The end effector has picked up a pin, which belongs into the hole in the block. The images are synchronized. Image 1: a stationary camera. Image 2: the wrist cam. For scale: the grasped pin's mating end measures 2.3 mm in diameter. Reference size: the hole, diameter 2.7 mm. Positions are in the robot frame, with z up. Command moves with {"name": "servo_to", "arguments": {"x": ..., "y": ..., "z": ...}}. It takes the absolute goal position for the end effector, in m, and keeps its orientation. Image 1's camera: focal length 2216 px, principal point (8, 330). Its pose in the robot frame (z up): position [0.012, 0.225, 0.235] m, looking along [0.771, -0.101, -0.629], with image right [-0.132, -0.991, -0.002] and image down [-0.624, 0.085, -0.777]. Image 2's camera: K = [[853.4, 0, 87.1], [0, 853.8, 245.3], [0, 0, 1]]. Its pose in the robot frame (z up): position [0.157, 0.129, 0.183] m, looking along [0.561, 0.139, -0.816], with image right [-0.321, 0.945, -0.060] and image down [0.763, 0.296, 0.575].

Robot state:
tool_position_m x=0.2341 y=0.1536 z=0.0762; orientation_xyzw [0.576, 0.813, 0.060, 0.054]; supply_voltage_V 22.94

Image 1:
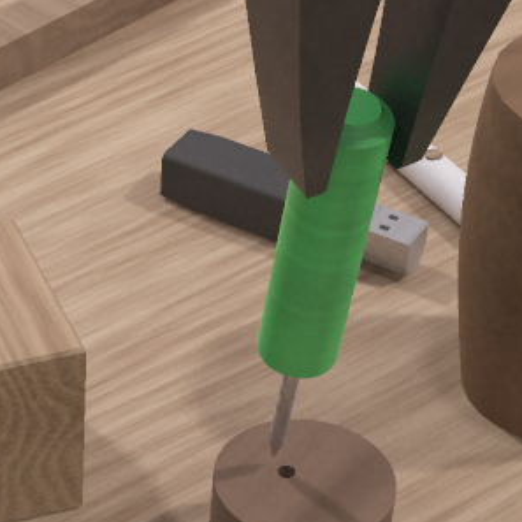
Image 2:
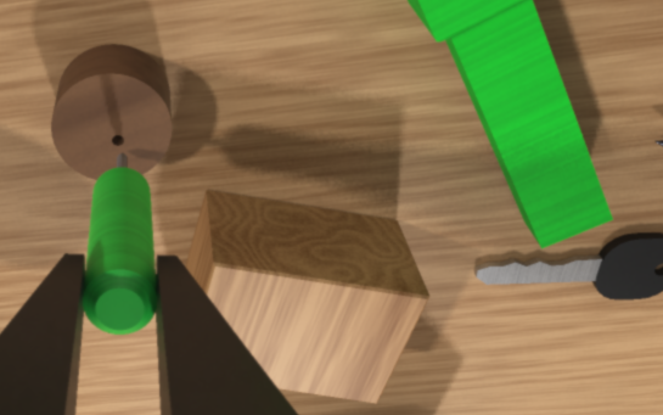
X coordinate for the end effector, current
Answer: 0.2341 m
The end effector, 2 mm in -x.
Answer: {"name": "servo_to", "arguments": {"x": 0.2321, "y": 0.1536, "z": 0.0762}}
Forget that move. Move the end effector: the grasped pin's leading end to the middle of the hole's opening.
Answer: {"name": "servo_to", "arguments": {"x": 0.2324, "y": 0.1519, "z": 0.0744}}
